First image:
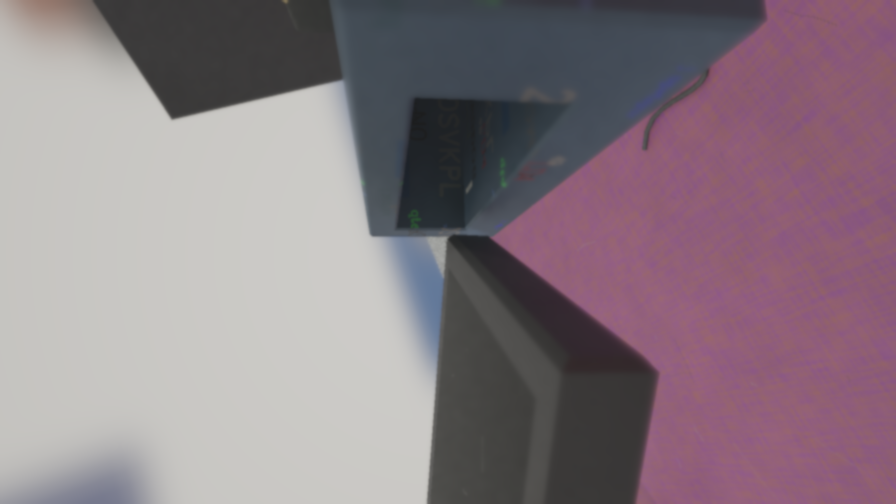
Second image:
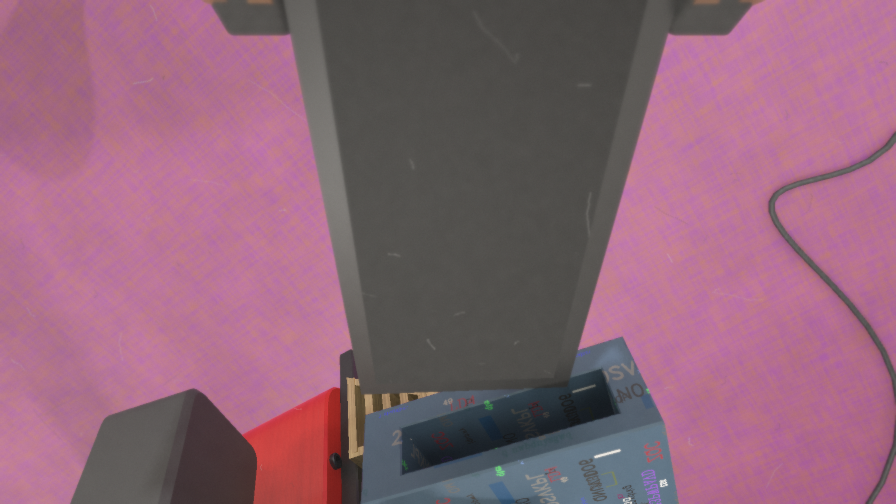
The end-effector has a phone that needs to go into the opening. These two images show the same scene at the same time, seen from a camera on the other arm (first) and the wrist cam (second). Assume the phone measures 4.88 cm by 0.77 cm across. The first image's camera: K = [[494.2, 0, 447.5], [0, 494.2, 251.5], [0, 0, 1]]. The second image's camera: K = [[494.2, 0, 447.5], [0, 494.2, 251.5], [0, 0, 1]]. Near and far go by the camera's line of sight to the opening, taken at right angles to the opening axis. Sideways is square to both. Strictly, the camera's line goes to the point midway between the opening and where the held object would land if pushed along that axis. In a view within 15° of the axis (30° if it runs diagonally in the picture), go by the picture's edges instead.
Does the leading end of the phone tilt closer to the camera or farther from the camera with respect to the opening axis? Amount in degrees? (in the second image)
Farther, 10°

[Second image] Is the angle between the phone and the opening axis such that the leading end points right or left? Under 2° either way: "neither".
Left
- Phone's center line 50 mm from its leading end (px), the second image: (471, 214)
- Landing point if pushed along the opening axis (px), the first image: (509, 181)
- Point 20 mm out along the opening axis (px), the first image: (454, 347)
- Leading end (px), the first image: (512, 272)
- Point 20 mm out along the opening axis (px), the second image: (475, 374)
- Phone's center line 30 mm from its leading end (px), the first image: (489, 491)
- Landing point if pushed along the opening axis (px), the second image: (478, 403)
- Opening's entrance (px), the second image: (501, 420)
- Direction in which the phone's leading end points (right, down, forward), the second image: [0.00, 0.75, 0.66]
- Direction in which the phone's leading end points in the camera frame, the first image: [0.08, -0.97, -0.21]

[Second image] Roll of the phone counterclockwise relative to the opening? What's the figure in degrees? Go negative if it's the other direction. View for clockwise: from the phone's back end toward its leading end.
-3

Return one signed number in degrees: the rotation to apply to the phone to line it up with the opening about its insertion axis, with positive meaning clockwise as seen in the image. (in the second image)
-3

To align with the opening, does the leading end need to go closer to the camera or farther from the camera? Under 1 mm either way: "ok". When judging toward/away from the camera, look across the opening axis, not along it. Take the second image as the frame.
Closer
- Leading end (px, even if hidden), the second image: (463, 379)
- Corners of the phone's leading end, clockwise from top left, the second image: (367, 372), (556, 366), (562, 386), (366, 393)
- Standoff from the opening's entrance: 11.1 mm
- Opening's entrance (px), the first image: (450, 192)

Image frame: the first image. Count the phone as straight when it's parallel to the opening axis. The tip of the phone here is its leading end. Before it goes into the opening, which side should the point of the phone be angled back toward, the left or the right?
It should be angled back toward the left.
